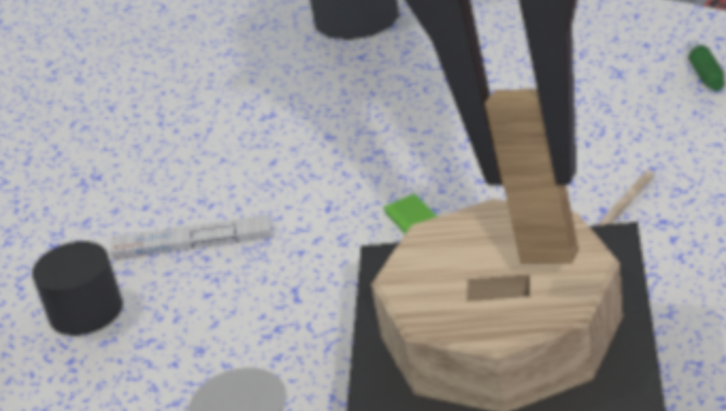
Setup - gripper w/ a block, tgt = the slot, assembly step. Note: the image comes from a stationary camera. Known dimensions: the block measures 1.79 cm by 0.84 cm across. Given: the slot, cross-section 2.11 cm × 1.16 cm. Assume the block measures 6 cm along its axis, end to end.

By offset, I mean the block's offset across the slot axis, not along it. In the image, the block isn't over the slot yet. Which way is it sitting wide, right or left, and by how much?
Right, 18.0 mm

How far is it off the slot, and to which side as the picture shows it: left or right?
18.0 mm to the right

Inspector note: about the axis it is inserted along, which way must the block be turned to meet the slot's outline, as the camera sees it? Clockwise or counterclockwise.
counterclockwise

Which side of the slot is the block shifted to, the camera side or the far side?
The camera side, 2.6 mm.

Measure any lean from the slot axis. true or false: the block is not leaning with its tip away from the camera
true

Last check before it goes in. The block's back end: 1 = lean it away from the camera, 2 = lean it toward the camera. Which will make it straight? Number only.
2

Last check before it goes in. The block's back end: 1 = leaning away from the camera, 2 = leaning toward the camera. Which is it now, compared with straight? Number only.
1

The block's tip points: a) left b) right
b

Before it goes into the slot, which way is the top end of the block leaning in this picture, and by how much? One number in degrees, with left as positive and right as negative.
5°
